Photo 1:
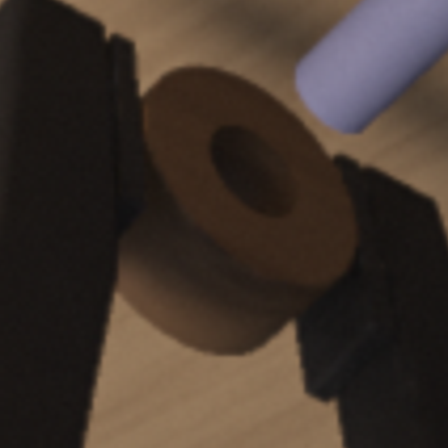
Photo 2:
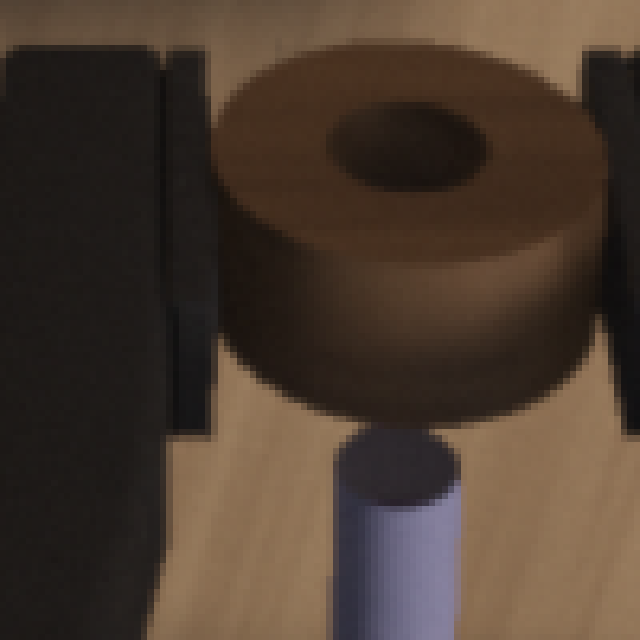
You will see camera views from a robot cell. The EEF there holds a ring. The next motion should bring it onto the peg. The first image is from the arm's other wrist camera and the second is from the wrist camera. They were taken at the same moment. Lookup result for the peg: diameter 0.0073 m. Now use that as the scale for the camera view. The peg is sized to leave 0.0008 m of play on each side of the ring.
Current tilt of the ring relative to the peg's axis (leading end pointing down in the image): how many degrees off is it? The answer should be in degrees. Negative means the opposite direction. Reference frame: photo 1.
-0.1
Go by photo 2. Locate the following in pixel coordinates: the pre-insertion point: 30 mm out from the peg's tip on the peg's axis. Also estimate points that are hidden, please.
(412, 2)
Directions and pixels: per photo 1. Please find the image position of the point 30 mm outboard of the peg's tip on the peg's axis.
(123, 296)
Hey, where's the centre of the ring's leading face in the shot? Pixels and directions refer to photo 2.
(402, 306)
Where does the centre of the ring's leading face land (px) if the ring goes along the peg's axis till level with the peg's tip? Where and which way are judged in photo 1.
(331, 96)
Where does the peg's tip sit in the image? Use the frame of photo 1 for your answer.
(331, 96)
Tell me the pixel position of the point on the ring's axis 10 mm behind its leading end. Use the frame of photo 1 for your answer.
(184, 237)
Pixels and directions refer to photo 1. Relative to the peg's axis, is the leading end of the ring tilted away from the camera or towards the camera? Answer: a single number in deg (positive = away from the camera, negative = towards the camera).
0.2
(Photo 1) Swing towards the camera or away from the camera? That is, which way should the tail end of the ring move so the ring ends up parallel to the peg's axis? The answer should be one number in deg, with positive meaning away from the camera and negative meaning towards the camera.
0.2
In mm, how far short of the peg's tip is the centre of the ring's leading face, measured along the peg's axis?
10.6 mm
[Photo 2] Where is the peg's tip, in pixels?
(397, 465)
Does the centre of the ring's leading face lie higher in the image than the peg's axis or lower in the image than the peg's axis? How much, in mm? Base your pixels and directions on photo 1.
0.0 mm
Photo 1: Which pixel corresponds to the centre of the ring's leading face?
(253, 170)
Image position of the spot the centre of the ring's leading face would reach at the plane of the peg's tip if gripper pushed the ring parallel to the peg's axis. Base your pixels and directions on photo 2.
(397, 464)
